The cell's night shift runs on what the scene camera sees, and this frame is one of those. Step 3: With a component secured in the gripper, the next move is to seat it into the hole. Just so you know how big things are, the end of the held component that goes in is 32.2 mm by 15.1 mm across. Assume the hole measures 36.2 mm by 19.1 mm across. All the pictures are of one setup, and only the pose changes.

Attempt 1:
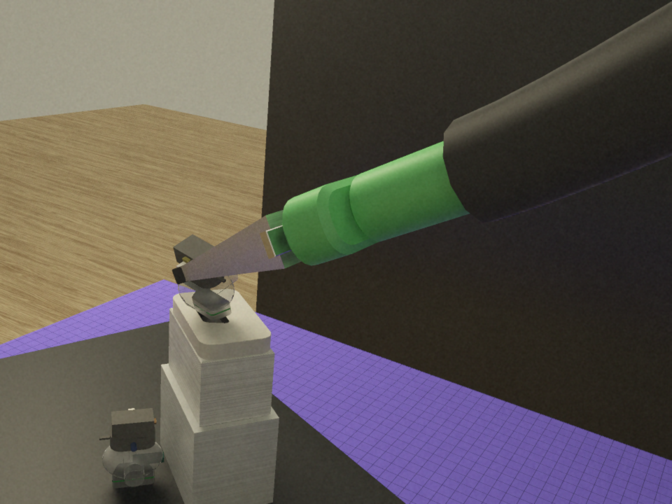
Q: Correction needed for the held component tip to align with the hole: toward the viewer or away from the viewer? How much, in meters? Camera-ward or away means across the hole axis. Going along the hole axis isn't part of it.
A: Away, 0.0011 m
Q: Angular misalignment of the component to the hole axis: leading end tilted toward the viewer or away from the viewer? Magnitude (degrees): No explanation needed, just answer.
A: Away, 18.4 deg
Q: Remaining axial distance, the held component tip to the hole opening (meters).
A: 0.0036 m

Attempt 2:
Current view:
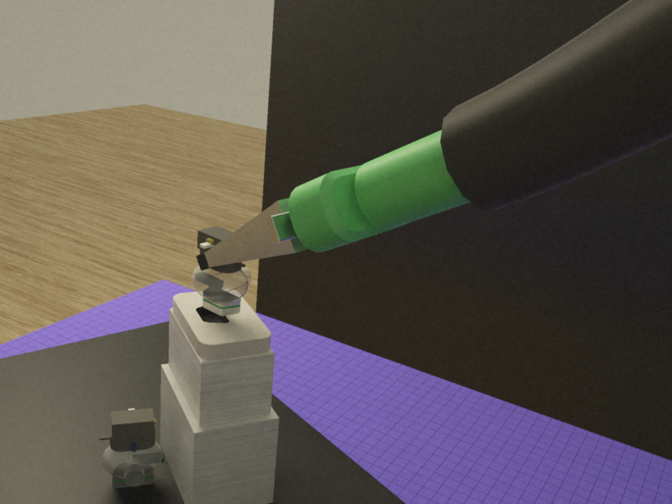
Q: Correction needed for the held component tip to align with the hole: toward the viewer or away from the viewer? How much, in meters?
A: Away, 0.0033 m
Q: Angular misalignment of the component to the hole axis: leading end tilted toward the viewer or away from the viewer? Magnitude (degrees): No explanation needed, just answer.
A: Away, 0.1 deg
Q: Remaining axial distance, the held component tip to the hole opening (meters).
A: 0.0058 m

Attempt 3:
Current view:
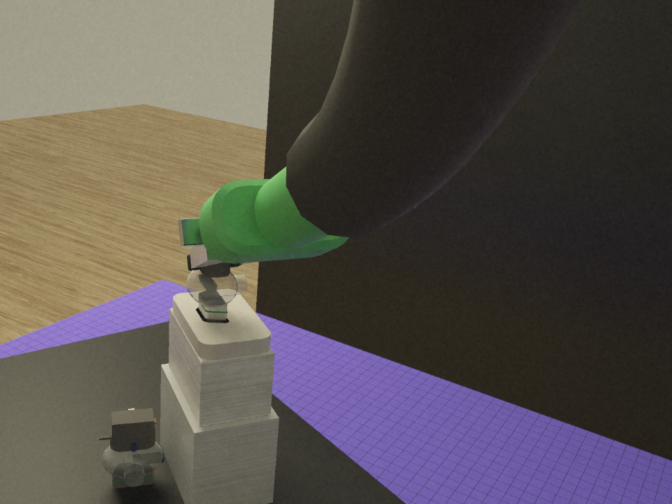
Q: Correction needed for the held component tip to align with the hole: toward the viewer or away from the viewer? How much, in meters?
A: 0.0000 m
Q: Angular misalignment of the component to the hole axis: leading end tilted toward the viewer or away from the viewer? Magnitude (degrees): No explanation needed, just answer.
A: 0.0 deg
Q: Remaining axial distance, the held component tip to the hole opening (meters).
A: 0.0012 m

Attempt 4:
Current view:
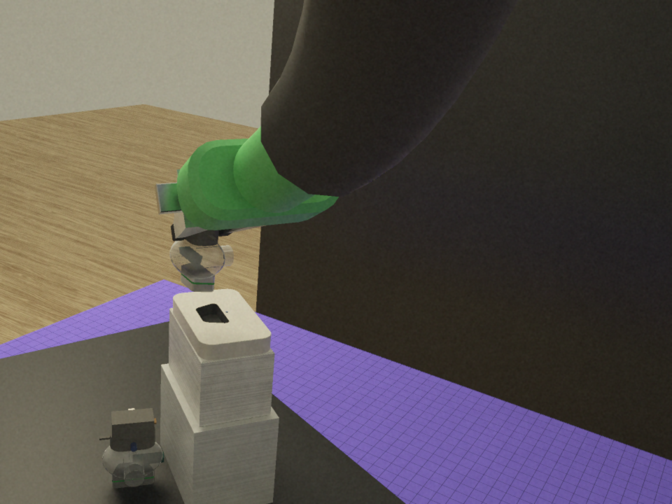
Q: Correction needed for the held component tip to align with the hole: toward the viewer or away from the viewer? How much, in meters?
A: Away, 0.0163 m
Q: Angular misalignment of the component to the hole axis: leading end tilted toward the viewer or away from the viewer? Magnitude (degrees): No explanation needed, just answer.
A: Toward, 1.9 deg
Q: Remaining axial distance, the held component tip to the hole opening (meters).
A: 0.0302 m

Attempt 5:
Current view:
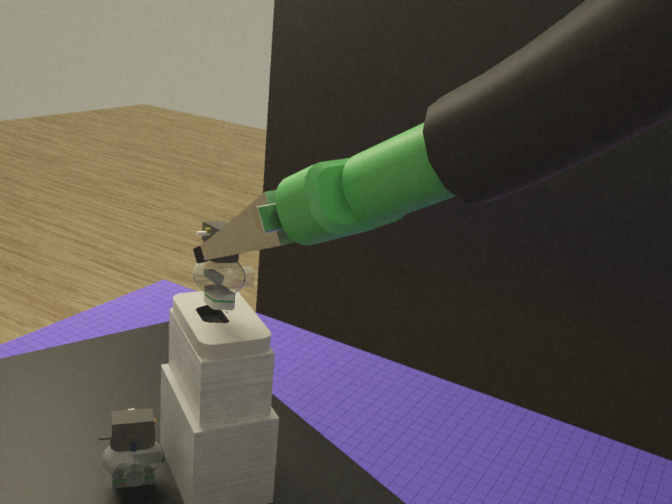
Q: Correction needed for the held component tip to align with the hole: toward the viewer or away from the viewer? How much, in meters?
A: Away, 0.0116 m
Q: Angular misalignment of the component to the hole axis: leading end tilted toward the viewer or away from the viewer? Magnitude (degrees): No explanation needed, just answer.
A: Toward, 8.8 deg
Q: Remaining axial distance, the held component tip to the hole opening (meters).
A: 0.0128 m

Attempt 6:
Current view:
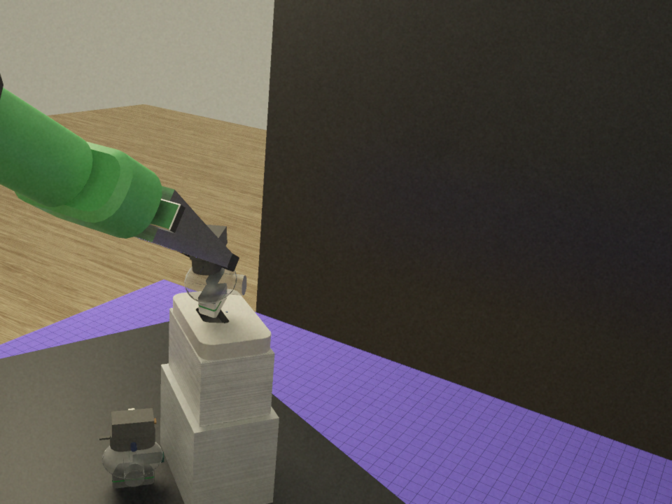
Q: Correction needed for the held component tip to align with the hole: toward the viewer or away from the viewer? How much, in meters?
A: Away, 0.0047 m
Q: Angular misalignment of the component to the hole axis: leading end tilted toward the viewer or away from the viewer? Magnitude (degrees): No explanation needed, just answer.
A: Away, 5.7 deg
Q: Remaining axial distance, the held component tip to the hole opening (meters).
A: 0.0083 m
